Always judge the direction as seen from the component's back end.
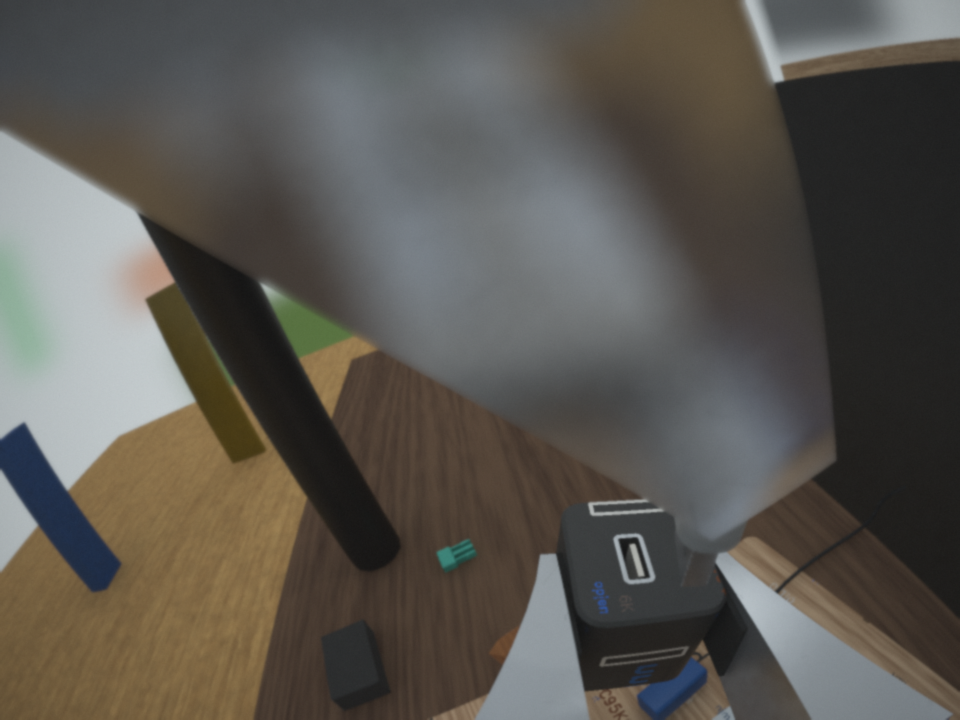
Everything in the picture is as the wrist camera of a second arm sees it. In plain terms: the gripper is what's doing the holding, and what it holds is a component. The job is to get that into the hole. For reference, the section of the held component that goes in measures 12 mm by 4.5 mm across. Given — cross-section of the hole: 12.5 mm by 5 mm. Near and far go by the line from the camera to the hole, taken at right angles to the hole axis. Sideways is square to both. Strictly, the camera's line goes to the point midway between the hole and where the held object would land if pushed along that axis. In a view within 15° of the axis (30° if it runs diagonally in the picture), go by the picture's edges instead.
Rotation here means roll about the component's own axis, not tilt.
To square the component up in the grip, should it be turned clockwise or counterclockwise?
Counterclockwise
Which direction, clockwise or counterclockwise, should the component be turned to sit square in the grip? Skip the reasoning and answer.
Counterclockwise
